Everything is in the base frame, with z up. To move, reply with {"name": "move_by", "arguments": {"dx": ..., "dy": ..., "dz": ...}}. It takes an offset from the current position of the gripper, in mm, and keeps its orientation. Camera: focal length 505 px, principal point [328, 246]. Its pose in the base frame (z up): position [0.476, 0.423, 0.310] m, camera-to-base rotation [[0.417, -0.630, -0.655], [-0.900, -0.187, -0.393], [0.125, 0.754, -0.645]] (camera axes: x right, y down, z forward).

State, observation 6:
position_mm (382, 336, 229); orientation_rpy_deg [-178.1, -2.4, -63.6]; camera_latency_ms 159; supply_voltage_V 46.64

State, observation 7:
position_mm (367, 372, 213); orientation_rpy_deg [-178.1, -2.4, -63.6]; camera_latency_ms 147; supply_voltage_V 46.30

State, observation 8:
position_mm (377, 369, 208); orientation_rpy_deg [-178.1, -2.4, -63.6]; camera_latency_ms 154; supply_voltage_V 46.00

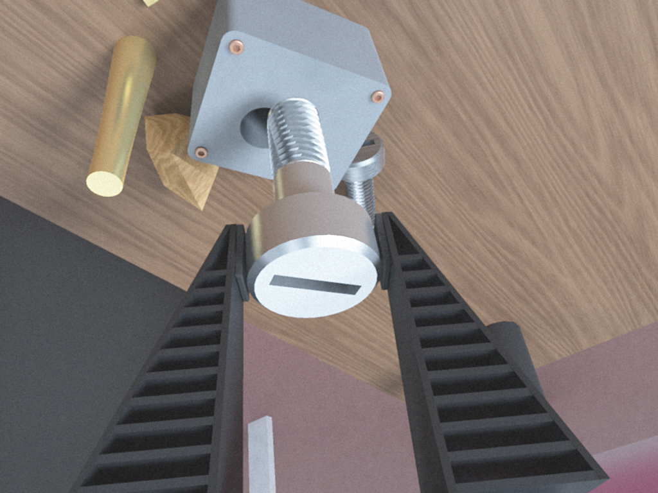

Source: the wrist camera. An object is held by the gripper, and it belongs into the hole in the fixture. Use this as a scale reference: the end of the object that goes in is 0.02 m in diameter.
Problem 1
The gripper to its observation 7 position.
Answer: {"name": "move_by", "arguments": {"dx": -10, "dy": 3, "dz": 5}}

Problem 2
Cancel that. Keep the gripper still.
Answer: {"name": "move_by", "arguments": {"dx": 0, "dy": 0, "dz": 0}}

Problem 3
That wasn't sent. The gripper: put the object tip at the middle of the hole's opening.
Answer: {"name": "move_by", "arguments": {"dx": -18, "dy": 4, "dz": -15}}
